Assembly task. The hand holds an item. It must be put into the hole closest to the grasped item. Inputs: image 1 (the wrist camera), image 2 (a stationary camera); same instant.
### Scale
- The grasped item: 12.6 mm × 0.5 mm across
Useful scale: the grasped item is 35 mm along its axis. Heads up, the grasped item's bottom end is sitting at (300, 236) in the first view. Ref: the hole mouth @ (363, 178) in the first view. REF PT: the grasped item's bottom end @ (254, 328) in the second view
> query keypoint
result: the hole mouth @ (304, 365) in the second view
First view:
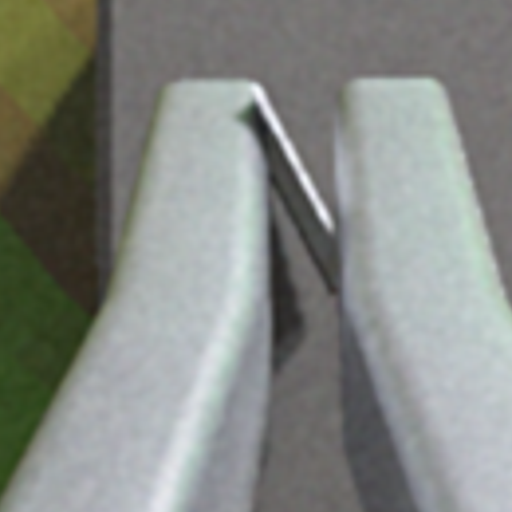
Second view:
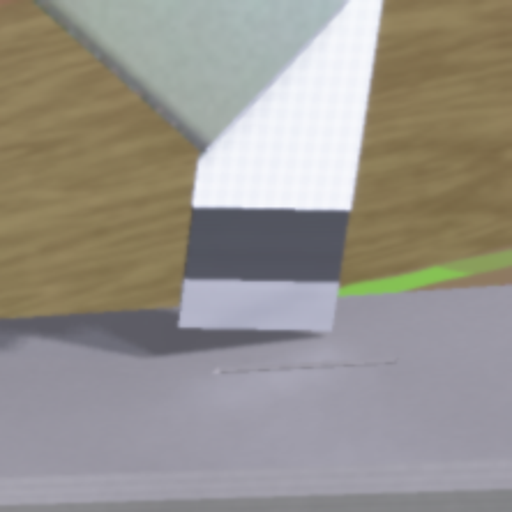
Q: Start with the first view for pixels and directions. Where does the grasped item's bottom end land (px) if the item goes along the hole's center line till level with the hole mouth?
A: (299, 234)

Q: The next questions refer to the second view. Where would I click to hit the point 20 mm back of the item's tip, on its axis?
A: (288, 81)

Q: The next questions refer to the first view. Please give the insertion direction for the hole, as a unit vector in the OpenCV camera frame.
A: [-0.01, 0.07, 1.00]

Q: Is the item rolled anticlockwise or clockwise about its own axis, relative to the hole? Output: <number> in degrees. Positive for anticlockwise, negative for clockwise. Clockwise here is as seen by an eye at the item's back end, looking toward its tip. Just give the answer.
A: 27

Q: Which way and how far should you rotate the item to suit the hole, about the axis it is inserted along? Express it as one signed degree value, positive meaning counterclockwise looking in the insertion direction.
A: -27°

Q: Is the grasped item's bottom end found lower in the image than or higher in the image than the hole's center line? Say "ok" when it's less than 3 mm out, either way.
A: lower

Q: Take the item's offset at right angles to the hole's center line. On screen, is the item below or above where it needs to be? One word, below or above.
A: below

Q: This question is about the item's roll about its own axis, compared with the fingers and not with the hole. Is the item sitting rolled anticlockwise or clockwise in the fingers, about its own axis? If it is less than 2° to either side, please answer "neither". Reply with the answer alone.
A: anticlockwise

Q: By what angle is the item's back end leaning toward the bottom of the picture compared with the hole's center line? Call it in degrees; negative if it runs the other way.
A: -12

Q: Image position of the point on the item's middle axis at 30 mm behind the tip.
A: (298, 179)

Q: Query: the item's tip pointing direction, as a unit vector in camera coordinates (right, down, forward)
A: [0.01, 0.28, 0.96]

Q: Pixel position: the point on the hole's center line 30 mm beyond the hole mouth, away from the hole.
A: (385, 195)

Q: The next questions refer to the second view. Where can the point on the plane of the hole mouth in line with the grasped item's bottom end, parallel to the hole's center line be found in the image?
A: (256, 349)

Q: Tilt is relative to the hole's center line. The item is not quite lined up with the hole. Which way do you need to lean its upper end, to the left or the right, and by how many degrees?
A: To the left, 12°

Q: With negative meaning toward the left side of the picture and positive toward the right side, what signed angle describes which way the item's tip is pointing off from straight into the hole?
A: -12°

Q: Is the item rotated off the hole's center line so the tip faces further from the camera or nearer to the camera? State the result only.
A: further

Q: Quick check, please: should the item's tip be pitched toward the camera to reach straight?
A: Yes
